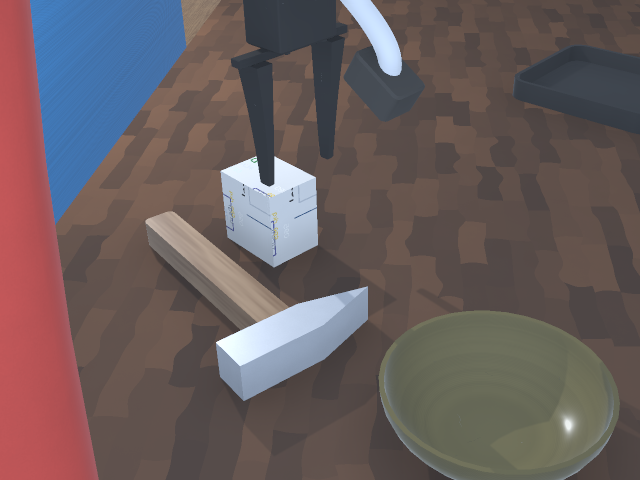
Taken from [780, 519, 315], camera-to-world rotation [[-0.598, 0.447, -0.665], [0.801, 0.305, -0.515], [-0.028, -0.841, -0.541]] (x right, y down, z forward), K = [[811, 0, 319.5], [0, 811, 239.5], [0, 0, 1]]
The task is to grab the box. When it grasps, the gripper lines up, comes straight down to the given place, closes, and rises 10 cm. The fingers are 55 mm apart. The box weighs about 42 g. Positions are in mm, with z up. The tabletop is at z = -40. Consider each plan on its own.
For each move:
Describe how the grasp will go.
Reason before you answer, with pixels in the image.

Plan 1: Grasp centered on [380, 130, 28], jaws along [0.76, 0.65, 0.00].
Open fingertips: [235, 151] and [234, 184]
Their height above the table: 68 mm
Way in: clear.
Between the pads: nothing. They close 6 mm short of it.
Answer: The fingers miss it, and close on air.

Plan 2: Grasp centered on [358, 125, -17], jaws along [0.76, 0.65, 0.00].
Open fingertips: [253, 187] and [253, 220]
Their height above the table: 23 mm
Way in: a finger hits the box at [254, 181].
Answer: A finger hits the box on the way in.
